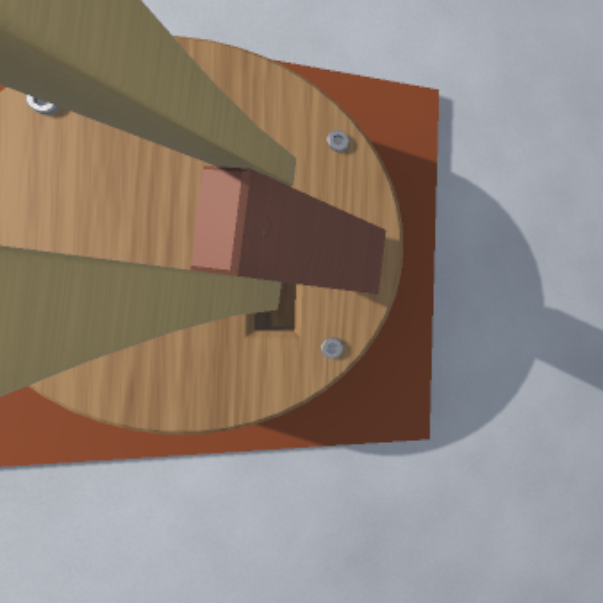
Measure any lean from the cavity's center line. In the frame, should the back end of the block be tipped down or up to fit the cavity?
down

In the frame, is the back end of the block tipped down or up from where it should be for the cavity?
up

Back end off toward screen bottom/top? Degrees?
Toward screen top, 2°

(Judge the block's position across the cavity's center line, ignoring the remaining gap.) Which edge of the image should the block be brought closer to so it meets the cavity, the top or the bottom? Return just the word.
bottom

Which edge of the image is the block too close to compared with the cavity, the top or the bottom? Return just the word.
top

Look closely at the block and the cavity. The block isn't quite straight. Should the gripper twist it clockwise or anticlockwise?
anticlockwise

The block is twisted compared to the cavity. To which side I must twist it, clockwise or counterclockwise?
Counterclockwise

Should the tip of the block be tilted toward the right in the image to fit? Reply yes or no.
no

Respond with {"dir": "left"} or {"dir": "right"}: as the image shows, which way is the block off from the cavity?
{"dir": "right"}

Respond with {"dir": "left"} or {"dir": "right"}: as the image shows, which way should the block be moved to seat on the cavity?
{"dir": "left"}

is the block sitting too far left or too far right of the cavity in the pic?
too far right
